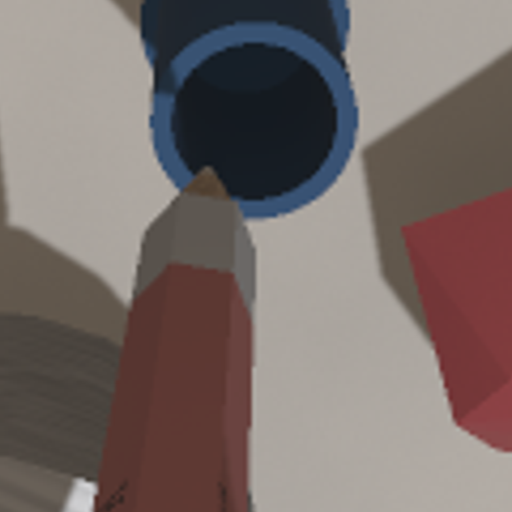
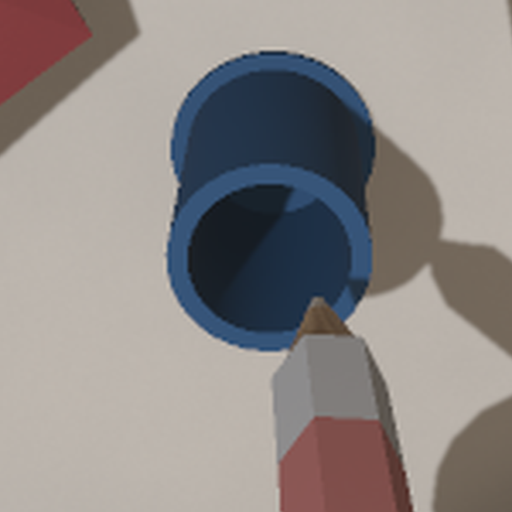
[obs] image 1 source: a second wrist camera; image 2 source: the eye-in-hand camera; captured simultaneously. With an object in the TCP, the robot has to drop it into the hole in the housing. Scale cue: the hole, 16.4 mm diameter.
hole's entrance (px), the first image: (254, 122)
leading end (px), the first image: (207, 171)
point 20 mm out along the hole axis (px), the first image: (260, 185)
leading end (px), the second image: (317, 300)
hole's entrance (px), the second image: (269, 259)
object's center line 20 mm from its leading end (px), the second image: (330, 385)
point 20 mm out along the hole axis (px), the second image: (267, 334)
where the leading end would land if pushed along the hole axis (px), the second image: (315, 250)
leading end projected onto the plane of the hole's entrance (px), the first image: (206, 127)

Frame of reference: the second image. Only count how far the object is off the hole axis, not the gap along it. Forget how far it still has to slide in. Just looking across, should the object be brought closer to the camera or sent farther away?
farther away

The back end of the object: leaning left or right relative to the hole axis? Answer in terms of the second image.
right

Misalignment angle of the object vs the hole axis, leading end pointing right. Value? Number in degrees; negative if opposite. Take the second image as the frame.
-2.0
